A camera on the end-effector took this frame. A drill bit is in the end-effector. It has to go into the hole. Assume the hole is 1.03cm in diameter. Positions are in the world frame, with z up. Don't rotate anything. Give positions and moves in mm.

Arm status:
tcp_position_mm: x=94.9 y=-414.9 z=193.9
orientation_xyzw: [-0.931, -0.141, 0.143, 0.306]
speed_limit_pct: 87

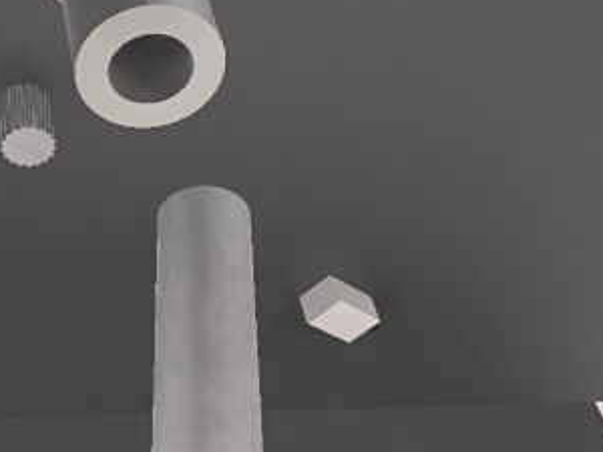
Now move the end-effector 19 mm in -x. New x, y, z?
x=75.9 y=-414.9 z=193.9
